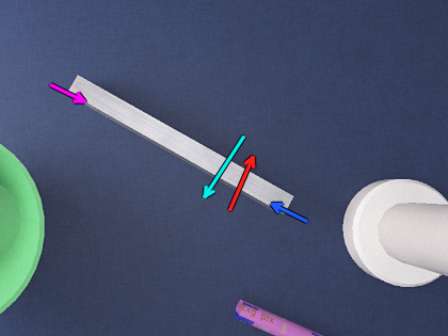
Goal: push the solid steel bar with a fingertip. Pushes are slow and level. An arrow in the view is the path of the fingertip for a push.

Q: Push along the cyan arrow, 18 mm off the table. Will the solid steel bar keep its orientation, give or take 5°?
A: No.
